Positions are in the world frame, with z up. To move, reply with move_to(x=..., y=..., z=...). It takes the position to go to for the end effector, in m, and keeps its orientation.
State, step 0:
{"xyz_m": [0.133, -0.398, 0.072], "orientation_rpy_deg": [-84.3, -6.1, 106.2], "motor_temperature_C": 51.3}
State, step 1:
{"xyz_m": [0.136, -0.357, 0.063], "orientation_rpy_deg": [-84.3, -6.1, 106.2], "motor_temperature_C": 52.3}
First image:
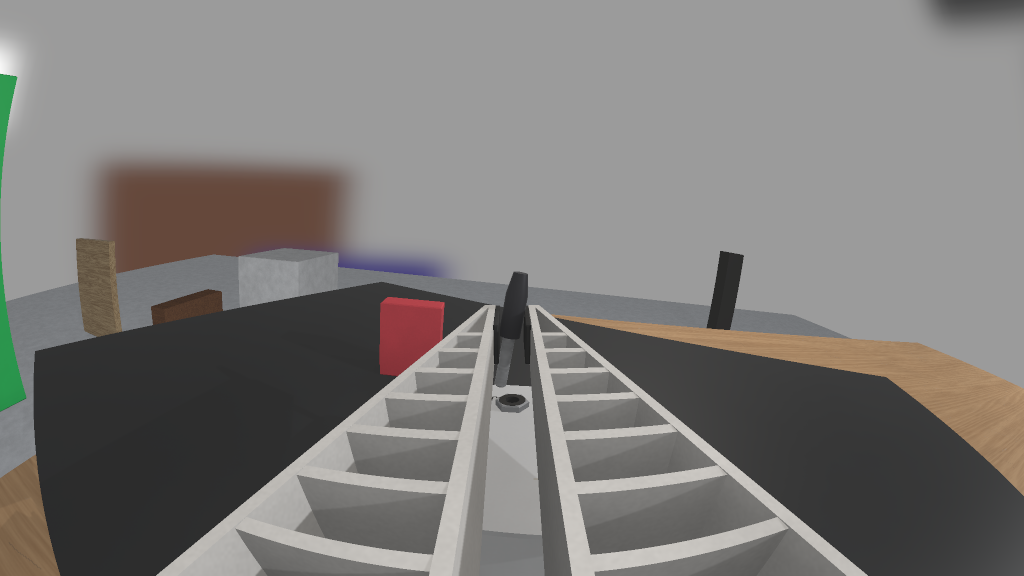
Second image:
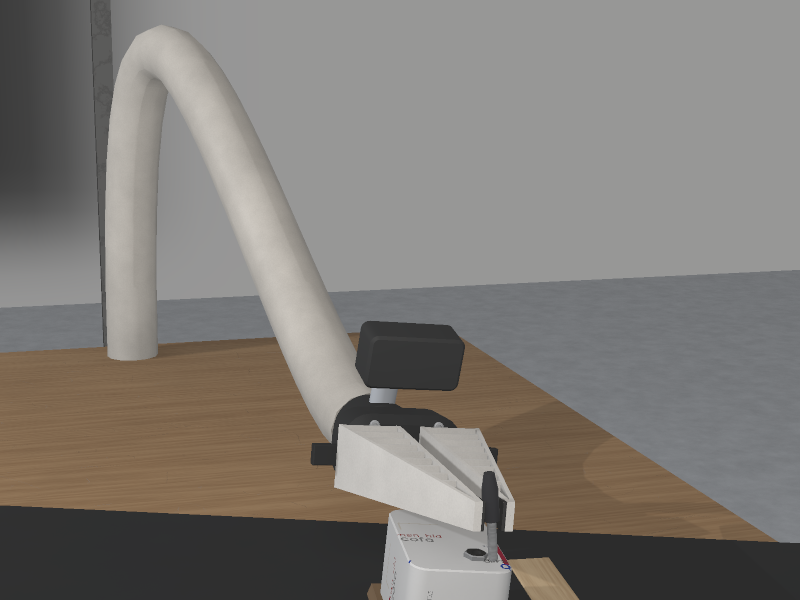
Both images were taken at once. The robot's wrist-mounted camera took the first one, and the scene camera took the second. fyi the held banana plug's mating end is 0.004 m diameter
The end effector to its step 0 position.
move_to(x=0.133, y=-0.398, z=0.072)
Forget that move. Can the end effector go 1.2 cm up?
move_to(x=0.136, y=-0.357, z=0.075)
